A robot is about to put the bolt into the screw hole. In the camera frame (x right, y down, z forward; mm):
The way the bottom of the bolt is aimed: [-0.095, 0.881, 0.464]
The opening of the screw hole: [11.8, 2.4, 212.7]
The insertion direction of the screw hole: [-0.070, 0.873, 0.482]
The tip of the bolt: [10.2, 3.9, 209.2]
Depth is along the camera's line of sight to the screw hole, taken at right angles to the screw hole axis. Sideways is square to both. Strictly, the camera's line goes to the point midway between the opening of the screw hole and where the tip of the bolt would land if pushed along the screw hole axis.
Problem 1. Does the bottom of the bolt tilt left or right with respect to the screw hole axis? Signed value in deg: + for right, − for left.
-1
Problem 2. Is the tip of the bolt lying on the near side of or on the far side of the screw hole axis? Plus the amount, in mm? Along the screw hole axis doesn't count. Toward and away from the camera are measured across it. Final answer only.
4 mm to the near side
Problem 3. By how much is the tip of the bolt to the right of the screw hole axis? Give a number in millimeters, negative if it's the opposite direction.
-1
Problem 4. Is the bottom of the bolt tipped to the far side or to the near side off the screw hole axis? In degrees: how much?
1° to the near side
